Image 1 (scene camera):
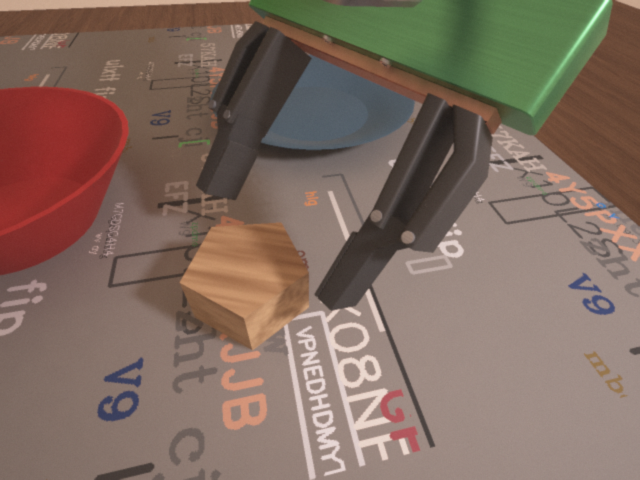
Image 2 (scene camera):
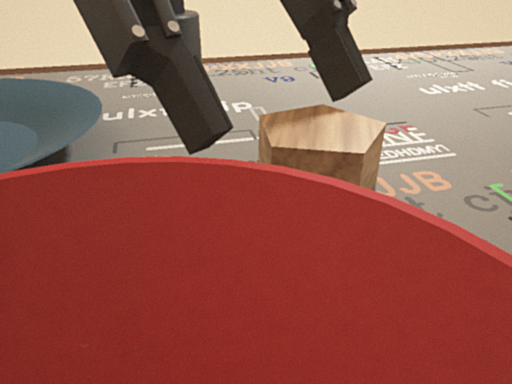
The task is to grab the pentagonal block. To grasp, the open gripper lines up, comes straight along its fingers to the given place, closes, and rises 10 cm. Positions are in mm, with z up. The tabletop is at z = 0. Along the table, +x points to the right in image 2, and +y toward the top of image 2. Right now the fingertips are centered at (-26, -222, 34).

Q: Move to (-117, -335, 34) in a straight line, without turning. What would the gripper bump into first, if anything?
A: The pentagonal block
